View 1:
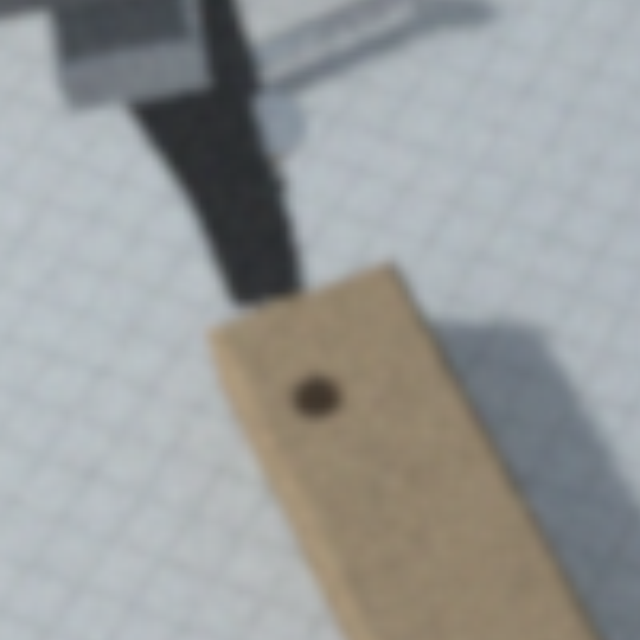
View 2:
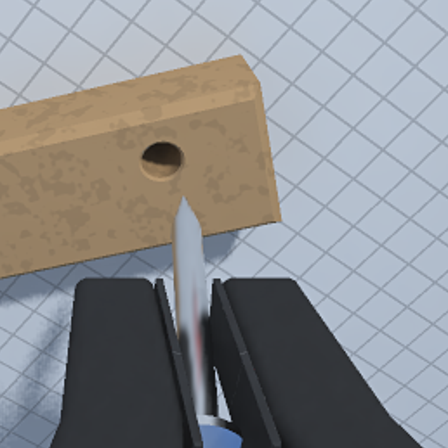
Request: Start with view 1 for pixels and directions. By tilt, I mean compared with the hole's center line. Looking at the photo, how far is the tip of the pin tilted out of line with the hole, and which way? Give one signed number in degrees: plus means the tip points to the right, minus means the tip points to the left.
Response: -10°
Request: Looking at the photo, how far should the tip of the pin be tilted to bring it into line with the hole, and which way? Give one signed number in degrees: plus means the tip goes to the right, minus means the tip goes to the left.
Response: 10°
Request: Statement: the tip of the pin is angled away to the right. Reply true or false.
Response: false
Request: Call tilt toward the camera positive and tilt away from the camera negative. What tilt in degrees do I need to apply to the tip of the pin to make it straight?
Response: +6°
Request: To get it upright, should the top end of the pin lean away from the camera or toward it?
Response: away
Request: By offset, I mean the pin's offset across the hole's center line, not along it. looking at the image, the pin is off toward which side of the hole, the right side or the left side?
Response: the left side
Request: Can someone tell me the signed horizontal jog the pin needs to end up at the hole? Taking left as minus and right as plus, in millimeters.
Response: +5 mm
